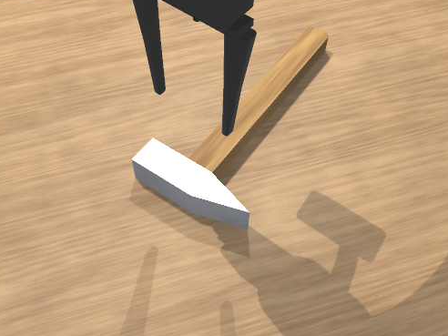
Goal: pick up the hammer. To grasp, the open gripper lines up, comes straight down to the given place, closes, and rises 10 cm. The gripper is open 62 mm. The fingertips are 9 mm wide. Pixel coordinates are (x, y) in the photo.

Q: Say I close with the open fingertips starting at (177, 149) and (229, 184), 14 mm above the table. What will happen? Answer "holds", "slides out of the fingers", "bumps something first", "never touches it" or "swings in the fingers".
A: holds
